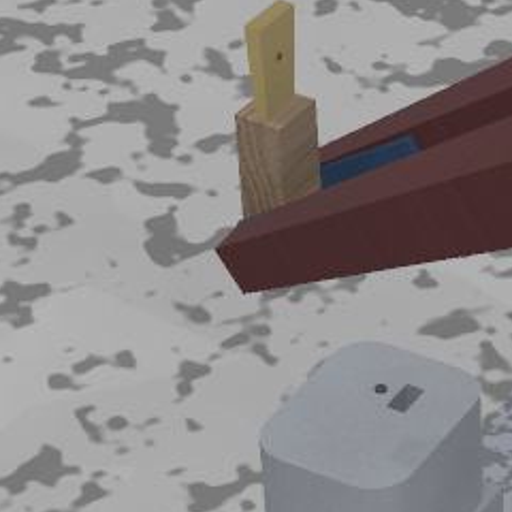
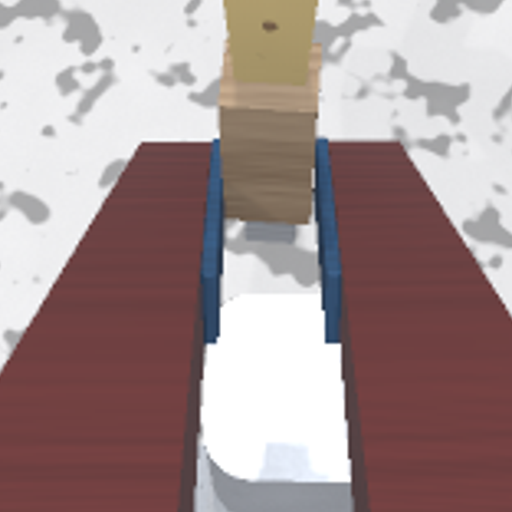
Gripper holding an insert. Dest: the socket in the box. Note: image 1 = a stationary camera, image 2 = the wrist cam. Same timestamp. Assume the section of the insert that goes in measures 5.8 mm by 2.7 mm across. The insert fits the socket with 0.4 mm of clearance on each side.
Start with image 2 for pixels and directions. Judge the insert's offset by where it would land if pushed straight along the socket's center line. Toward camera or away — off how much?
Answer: 10.3 mm away from the camera.
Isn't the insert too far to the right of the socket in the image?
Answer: No
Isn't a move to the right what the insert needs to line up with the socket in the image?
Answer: Yes
